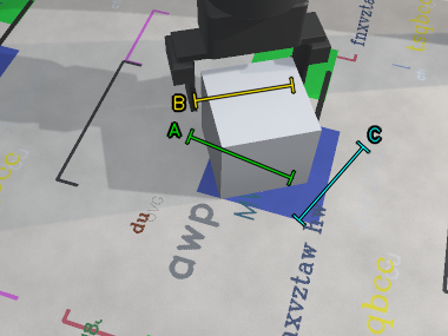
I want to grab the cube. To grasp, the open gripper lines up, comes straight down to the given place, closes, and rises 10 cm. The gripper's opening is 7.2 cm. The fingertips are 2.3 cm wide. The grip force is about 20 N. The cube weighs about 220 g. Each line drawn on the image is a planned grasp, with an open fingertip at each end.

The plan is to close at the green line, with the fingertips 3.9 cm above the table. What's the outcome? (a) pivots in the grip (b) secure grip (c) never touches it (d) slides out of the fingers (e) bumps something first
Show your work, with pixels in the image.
Open fingertips: [189, 136] and [291, 178]
Way in: clear.
The fingers overlap it by 2.4 cm from their tips.
They meet a corner or a slope.
That's too steep for friction to hold.
Answer: d
